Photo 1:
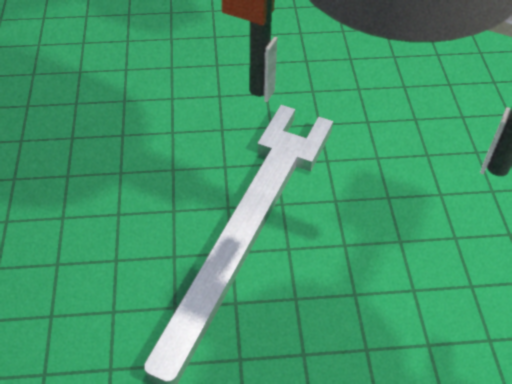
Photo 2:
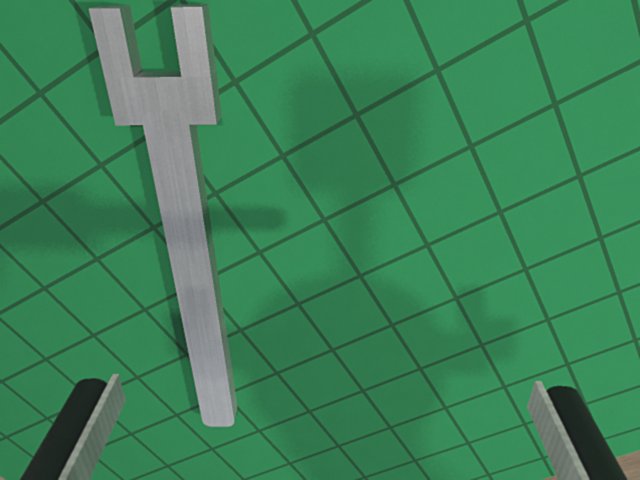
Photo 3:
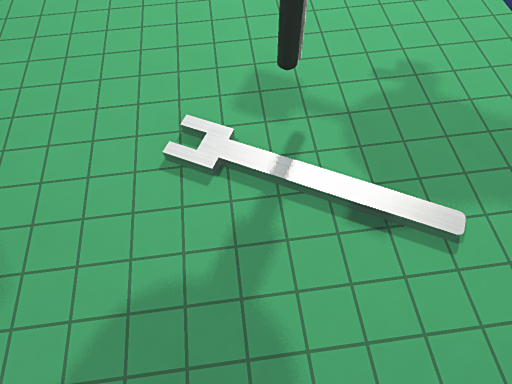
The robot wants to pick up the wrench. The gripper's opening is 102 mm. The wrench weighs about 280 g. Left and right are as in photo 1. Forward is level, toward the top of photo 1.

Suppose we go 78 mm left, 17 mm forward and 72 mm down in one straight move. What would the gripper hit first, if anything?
Nothing
